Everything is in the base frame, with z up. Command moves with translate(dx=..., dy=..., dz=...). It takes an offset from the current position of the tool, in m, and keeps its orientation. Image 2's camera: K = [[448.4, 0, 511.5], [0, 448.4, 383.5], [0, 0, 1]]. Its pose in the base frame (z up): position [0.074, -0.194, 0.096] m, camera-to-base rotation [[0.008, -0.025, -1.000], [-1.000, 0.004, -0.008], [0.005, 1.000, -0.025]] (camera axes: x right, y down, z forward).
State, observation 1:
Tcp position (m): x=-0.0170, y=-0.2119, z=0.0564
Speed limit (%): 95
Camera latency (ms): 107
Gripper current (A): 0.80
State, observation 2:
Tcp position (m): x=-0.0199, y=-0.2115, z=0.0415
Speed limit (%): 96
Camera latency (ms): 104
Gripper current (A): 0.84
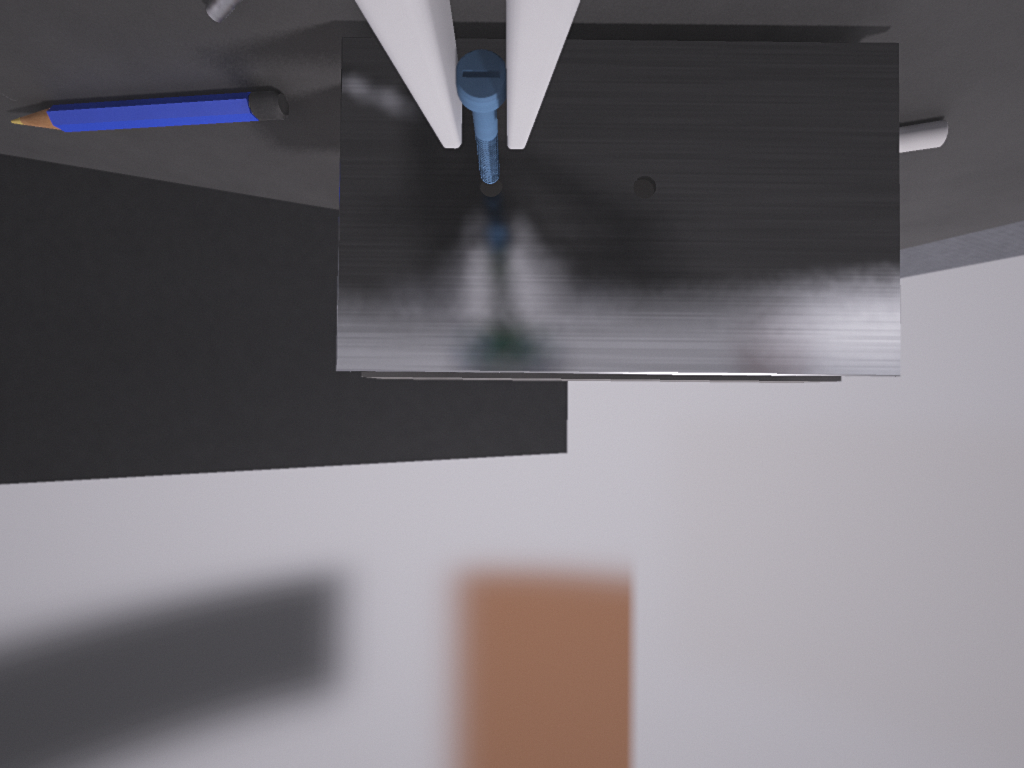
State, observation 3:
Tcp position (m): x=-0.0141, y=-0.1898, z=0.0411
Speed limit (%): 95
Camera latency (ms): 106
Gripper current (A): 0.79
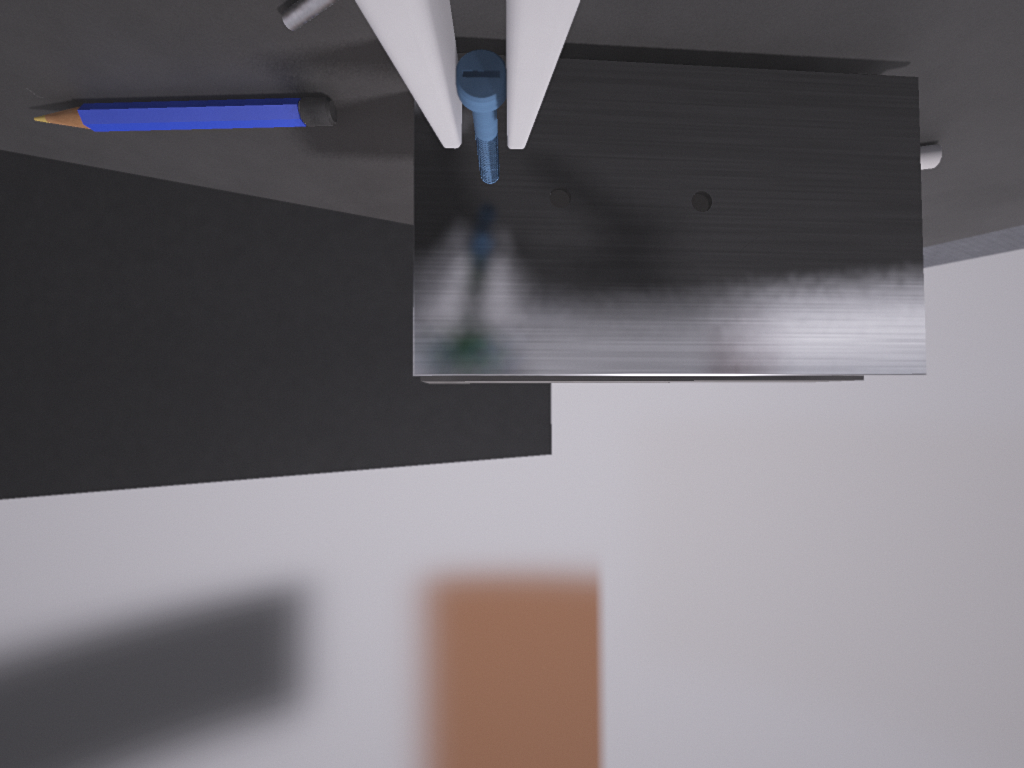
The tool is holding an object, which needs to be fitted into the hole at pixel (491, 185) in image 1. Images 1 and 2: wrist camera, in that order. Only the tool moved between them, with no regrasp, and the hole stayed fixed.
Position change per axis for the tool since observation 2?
x=0.0058, y=0.0217, z=-0.0004

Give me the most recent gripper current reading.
0.79 A

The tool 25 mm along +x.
translate(dx=0.0250, dy=0.0000, dz=0.0000)
